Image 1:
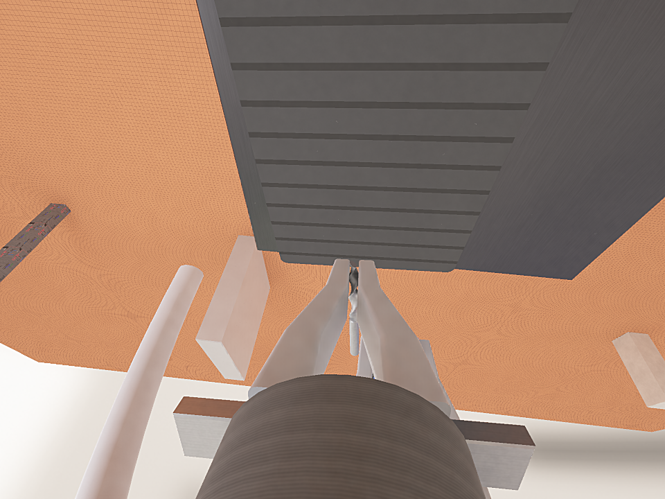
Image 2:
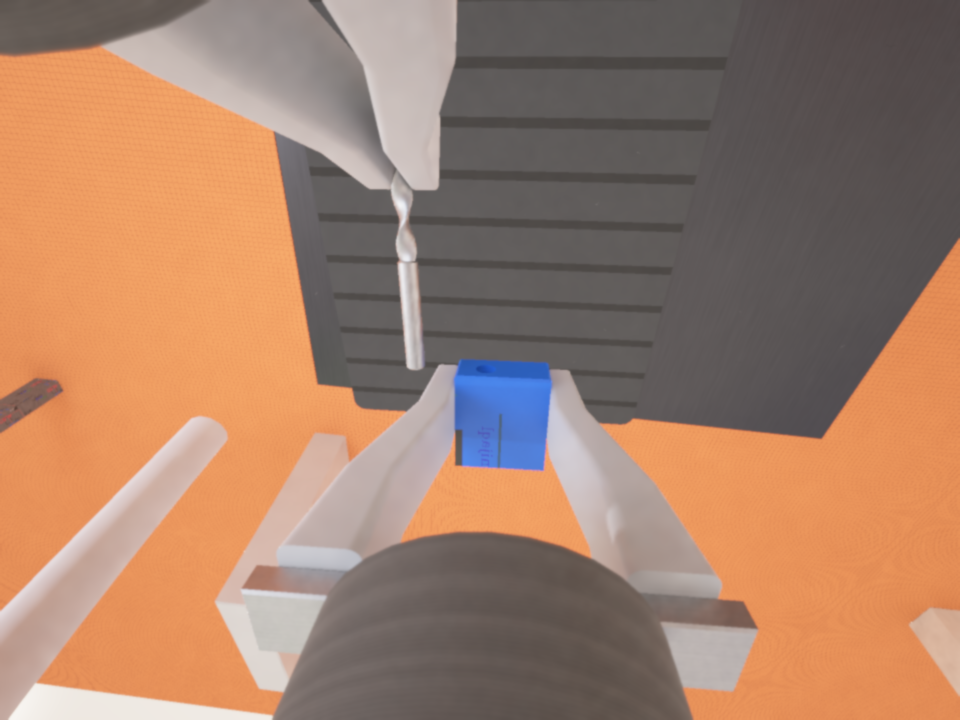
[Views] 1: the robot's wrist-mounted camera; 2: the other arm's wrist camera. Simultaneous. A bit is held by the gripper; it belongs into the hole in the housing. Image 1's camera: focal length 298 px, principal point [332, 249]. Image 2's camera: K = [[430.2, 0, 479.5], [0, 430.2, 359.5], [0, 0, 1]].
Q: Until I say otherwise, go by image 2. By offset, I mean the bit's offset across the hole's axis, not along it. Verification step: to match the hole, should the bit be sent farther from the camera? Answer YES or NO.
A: YES
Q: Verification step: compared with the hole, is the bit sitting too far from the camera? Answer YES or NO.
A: NO
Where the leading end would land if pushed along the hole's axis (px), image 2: [416, 377]
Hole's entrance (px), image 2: [485, 369]
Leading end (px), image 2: [416, 367]
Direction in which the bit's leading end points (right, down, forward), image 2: [0.02, 0.93, 0.37]
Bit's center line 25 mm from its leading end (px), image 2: [410, 291]
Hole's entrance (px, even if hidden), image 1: [387, 345]
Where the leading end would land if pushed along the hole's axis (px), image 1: [354, 355]
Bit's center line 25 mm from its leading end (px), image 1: [354, 328]
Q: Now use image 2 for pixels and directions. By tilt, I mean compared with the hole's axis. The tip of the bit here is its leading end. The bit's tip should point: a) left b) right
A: a
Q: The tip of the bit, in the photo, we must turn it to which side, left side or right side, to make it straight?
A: left
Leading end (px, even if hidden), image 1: [354, 352]
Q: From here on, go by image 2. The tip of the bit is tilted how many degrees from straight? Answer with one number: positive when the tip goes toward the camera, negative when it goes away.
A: +2°
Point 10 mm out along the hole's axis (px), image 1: [389, 337]
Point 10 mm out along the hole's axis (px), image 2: [486, 341]
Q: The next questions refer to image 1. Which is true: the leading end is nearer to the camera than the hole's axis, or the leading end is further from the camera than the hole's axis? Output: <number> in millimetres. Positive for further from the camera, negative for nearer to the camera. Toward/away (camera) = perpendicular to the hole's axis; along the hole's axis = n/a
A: -11.4
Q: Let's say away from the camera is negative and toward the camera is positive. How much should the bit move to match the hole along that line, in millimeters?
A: -11.4 mm
